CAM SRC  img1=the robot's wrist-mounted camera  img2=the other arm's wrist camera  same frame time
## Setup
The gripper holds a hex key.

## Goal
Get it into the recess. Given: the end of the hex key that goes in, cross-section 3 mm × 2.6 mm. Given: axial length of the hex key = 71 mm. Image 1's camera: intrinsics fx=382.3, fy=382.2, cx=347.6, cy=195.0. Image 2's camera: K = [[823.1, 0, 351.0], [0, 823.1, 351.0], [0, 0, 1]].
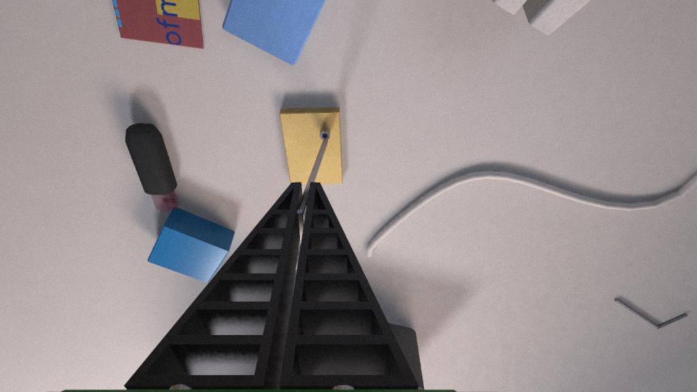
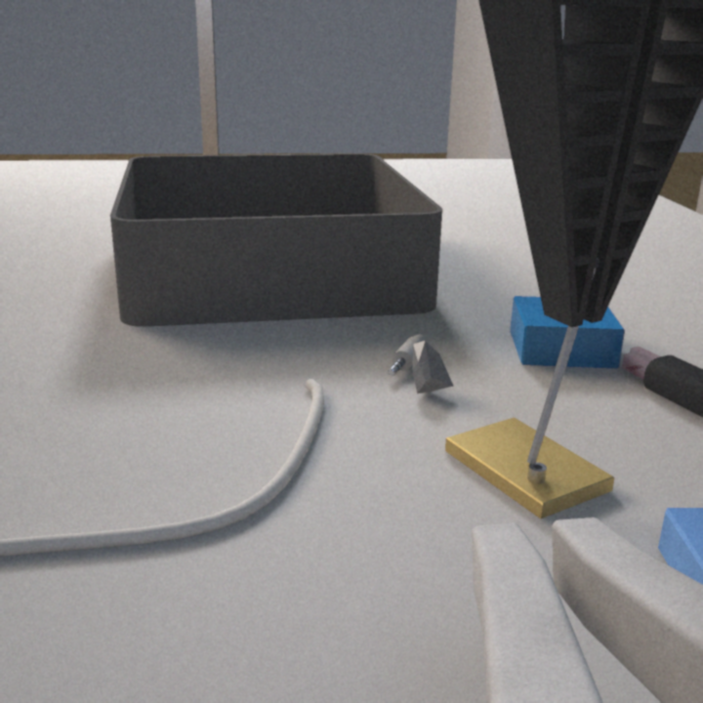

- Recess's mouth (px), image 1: [324, 135]
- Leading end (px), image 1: [325, 140]
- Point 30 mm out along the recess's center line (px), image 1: [321, 167]
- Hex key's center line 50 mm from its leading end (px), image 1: [308, 188]
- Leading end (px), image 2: [531, 462]
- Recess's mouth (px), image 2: [537, 466]
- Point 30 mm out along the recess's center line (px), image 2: [548, 382]
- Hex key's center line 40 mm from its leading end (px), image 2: [565, 352]
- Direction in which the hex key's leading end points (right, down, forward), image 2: [-0.16, 0.89, 0.43]
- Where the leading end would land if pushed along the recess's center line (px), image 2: [531, 463]
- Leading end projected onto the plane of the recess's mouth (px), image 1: [325, 140]
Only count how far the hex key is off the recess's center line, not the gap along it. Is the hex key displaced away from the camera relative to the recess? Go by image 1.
Yes
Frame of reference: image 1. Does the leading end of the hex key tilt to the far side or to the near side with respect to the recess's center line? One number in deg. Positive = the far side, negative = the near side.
5.7
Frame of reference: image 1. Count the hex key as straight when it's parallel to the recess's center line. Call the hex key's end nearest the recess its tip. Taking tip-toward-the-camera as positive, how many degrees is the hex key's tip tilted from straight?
-5.7 degrees
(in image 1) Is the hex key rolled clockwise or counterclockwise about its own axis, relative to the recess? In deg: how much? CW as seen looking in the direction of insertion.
Hard to tell from this view: somewhere between 15.0 degrees clockwise and 17.0 degrees counterclockwise. A closer look or another angle would help.
